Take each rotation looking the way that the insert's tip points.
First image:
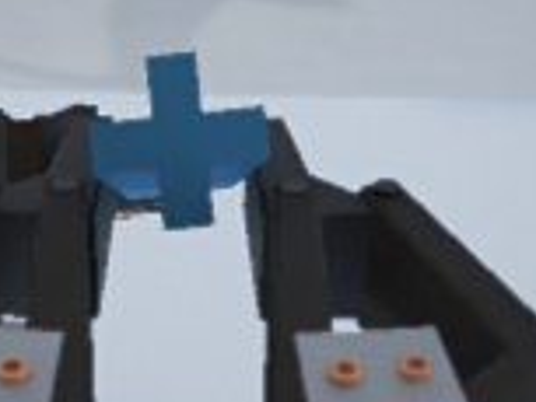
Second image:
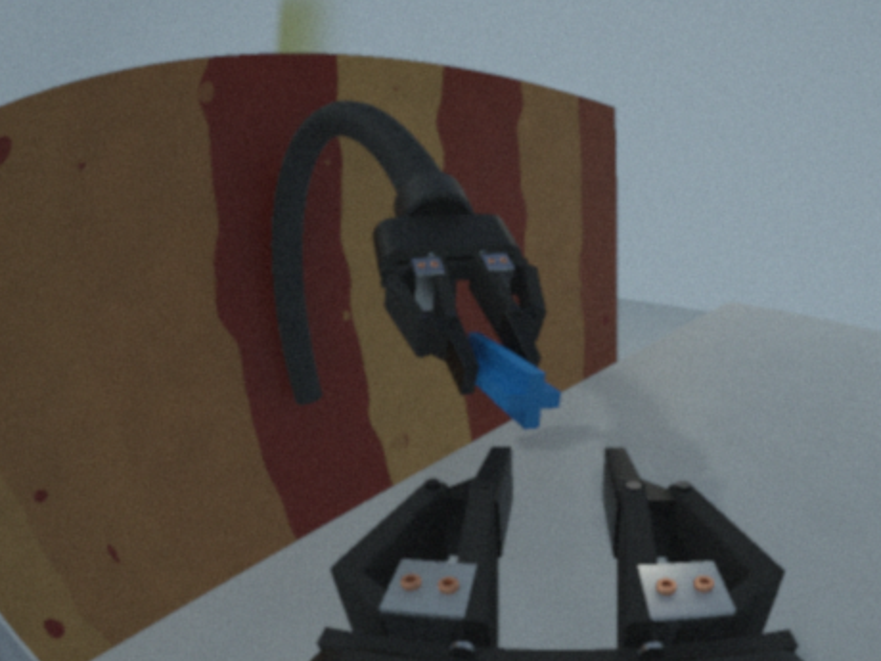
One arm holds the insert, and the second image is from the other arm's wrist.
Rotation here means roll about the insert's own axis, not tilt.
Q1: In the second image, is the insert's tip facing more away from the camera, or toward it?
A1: toward
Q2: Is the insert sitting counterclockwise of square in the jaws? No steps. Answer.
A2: yes
